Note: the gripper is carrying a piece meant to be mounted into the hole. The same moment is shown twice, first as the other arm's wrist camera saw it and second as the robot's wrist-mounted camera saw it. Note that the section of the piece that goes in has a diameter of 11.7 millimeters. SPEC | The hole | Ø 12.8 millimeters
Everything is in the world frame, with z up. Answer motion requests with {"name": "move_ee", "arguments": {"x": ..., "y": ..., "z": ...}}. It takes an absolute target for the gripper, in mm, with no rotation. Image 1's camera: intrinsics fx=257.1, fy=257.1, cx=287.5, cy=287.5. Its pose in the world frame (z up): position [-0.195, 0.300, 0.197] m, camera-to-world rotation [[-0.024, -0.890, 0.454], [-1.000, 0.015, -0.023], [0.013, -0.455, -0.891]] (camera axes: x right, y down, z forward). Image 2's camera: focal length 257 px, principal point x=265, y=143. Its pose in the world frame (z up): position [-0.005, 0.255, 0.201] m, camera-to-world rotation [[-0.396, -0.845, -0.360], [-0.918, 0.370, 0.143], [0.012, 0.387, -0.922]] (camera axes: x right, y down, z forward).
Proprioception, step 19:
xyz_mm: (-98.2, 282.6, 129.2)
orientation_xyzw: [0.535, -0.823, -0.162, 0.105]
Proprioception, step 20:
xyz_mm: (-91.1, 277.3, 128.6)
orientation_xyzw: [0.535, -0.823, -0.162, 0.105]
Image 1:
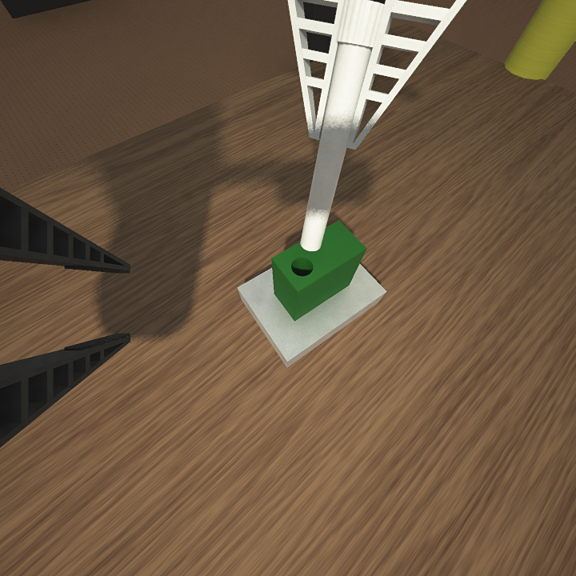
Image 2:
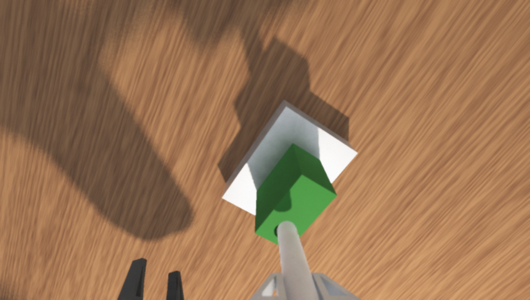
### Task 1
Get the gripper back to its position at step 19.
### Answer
{"name": "move_ee", "arguments": {"x": -98.2, "y": 282.6, "z": 129.2}}
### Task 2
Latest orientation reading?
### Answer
[0.535, -0.823, -0.162, 0.105]
